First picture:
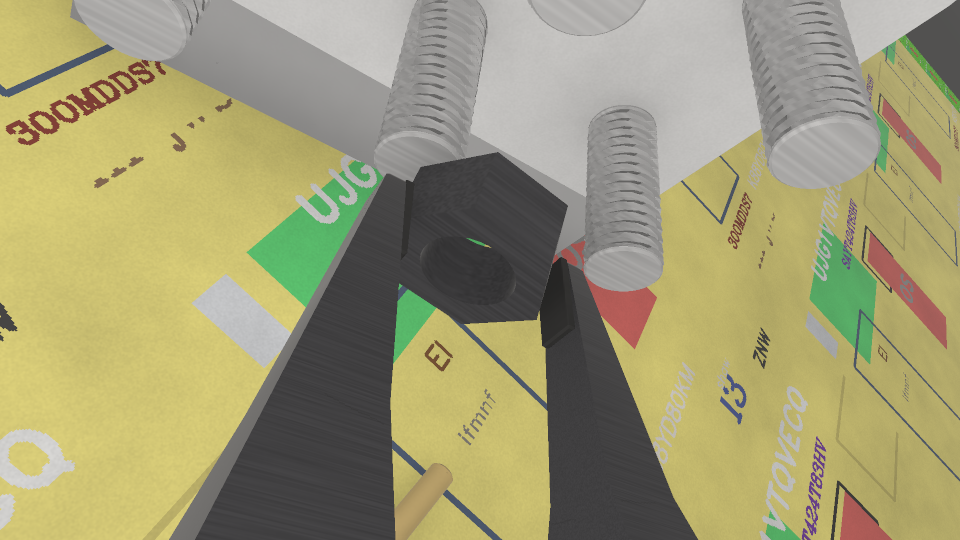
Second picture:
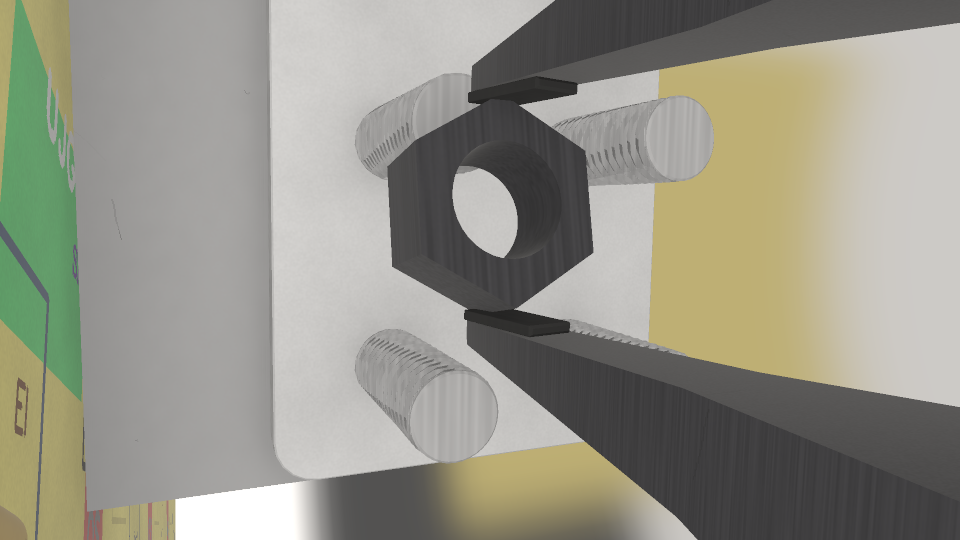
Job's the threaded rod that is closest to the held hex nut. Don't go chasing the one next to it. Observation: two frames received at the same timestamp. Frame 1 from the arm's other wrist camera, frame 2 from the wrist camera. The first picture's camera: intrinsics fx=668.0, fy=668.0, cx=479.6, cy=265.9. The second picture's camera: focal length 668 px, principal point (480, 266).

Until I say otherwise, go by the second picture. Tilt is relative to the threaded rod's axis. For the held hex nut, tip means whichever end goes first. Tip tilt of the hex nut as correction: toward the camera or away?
As correction, the tip should be tilted 3° away from the camera.
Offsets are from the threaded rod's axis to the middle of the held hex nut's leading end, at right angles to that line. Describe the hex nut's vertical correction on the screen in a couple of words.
Move it up
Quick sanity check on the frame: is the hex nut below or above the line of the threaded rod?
Below
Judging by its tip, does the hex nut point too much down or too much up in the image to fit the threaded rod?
down
